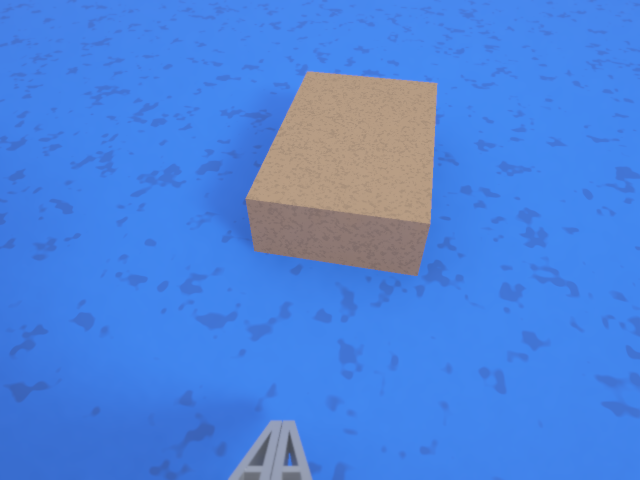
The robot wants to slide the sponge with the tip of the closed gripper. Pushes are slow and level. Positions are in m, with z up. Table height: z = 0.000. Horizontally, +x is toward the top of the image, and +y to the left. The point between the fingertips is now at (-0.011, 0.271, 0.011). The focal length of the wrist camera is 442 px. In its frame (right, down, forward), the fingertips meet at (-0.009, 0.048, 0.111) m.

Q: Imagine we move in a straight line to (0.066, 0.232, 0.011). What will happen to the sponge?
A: It slides, and turns counterclockwise by about 10° (seen from above).

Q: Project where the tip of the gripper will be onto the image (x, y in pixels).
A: (401, 217)

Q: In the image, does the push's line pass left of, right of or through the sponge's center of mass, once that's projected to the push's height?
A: Right of it

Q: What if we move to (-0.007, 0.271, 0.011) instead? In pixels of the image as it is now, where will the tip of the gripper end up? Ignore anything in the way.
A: (283, 412)

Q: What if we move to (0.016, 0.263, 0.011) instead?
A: (316, 334)
